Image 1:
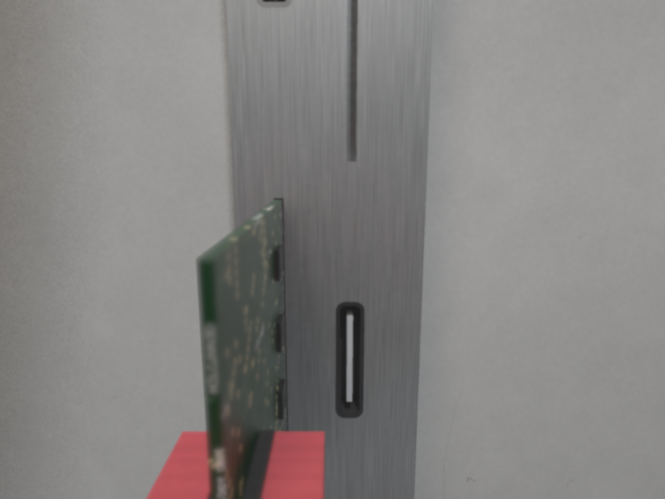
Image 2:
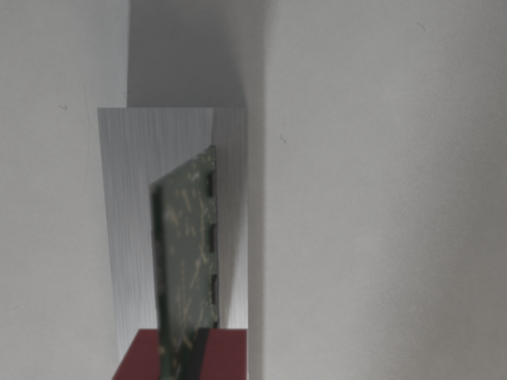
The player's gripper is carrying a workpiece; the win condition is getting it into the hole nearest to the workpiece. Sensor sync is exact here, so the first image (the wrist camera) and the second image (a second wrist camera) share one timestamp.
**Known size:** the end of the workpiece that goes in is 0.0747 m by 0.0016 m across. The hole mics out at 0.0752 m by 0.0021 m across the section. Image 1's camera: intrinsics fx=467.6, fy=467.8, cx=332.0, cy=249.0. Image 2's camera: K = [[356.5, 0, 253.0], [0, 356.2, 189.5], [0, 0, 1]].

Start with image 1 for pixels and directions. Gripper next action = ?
It's lined up and straight, so push it straight in.
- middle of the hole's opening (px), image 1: (282, 361)
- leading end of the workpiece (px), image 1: (281, 364)
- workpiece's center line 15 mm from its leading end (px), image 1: (273, 398)
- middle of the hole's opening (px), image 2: (215, 270)
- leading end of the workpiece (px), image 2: (214, 273)
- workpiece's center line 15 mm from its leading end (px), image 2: (208, 298)
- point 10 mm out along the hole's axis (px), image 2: (212, 285)
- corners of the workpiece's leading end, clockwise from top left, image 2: (209, 152), (214, 152), (219, 378), (214, 378)
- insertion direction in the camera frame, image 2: [0.00, -0.20, 0.98]
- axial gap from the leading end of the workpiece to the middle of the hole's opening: 1.8 mm
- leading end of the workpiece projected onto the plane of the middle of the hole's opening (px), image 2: (215, 270)
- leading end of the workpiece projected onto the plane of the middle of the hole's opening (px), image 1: (282, 361)
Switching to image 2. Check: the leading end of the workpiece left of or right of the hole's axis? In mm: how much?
0.1 mm left
